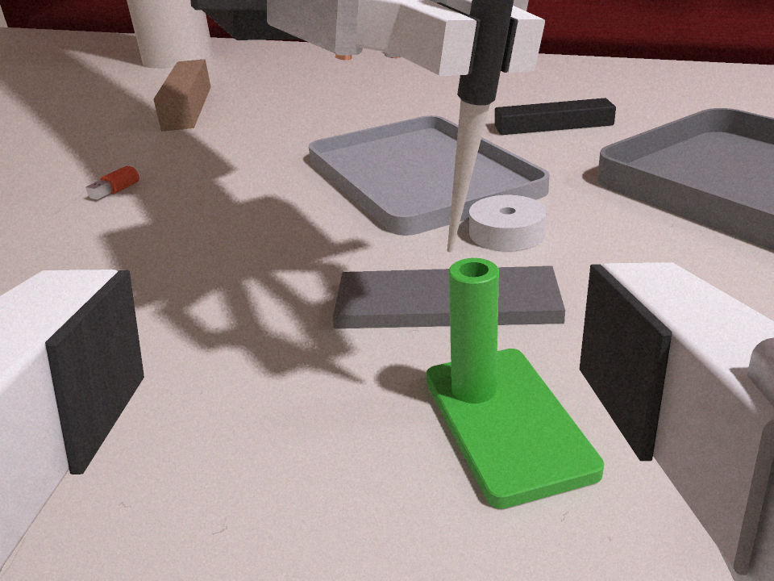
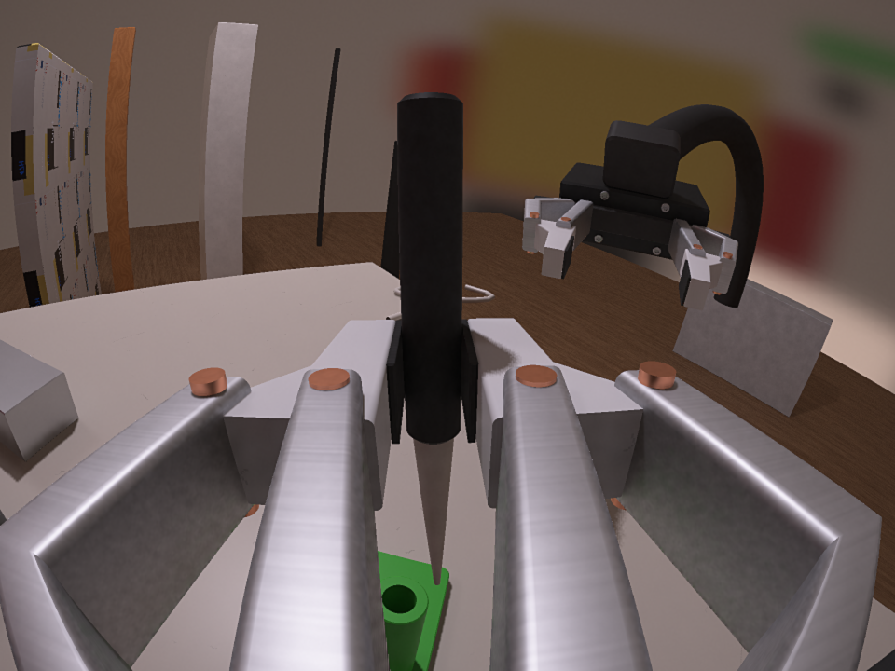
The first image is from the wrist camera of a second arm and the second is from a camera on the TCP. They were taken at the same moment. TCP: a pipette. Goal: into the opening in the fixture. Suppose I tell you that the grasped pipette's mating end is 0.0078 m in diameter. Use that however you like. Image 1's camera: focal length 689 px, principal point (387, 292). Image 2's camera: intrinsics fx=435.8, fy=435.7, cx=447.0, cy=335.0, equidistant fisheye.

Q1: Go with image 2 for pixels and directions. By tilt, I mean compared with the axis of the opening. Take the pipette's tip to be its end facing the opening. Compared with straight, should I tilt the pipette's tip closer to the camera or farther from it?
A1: Farther from the camera.

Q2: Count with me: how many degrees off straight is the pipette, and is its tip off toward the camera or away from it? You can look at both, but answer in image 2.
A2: 4 degrees, toward the camera.

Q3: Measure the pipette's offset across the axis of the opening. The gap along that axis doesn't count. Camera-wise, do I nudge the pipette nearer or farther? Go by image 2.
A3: nearer

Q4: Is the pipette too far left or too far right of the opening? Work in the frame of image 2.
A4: right

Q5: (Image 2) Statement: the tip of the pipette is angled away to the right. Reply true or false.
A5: true
